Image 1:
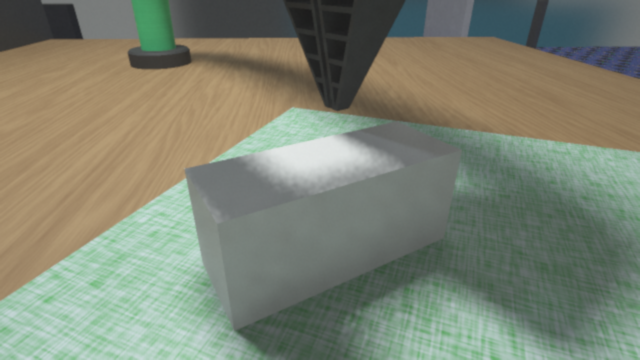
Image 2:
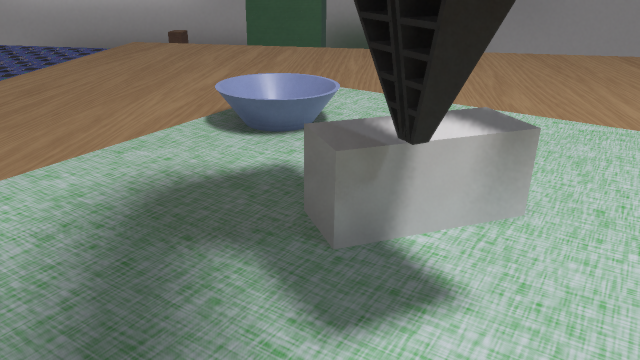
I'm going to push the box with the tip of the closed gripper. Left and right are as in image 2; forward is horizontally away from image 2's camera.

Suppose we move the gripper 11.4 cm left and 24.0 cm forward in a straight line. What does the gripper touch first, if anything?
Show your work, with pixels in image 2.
Path of the gripper's tip: [413, 140] to [231, 49]
Height above the table: 5.6 cm to 5.6 cm
Nothing is in the way.
Answer: Nothing
